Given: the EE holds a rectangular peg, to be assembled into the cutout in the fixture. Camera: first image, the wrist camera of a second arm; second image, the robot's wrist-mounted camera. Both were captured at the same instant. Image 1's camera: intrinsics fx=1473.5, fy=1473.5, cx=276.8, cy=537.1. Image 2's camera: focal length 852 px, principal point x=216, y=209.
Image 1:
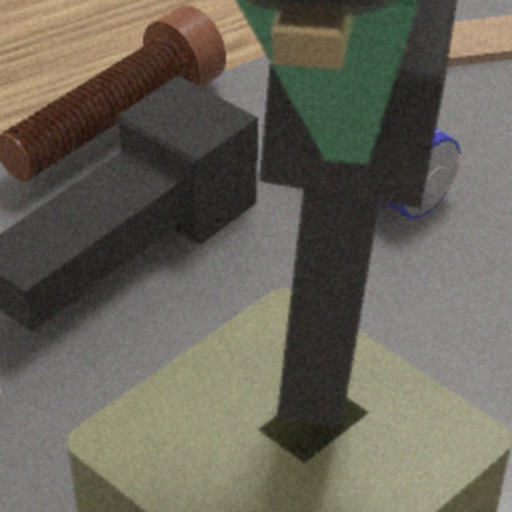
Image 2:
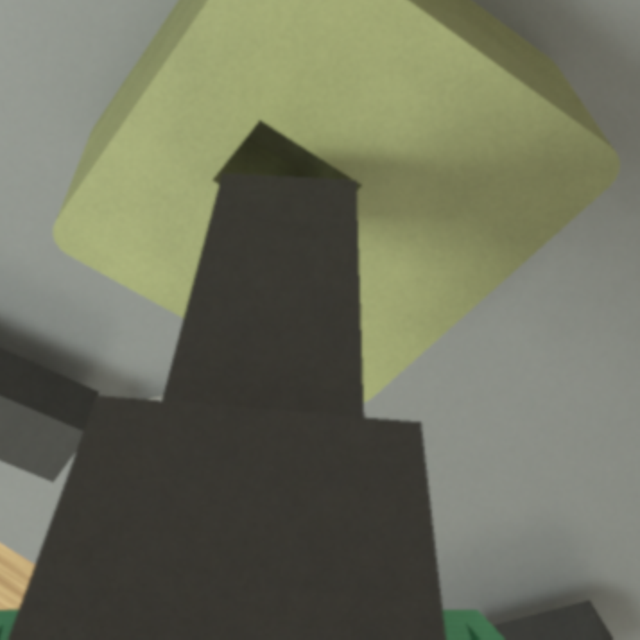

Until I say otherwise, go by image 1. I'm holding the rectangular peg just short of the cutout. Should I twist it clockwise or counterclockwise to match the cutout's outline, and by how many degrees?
Clockwise, 35 degrees.
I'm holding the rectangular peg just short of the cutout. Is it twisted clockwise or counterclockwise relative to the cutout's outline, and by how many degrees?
Counterclockwise, 35 degrees.
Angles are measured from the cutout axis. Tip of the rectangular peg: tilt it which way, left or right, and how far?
4° to the right
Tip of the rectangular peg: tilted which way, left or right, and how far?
4° to the left
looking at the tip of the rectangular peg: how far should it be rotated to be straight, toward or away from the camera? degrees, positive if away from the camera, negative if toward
+3°
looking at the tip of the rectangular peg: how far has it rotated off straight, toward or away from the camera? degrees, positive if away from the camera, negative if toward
-3°
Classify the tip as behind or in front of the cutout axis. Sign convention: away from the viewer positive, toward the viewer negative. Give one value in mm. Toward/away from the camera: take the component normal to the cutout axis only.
0
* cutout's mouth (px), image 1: x=313, y=420
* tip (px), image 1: x=315, y=389
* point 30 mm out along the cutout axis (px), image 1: x=319, y=324
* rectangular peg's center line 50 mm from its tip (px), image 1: x=342, y=203
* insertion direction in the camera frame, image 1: [-0.02, 0.62, 0.78]
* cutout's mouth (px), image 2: x=286, y=182
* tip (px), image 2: x=287, y=215
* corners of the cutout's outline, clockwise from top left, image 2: x=260, y=119, x=362, y=185, x=311, y=240, x=211, y=180
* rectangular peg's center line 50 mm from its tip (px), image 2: x=263, y=431
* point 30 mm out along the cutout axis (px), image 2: x=288, y=288
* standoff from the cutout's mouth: 10 mm
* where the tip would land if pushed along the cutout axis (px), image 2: x=286, y=182
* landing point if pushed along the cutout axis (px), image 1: x=313, y=420
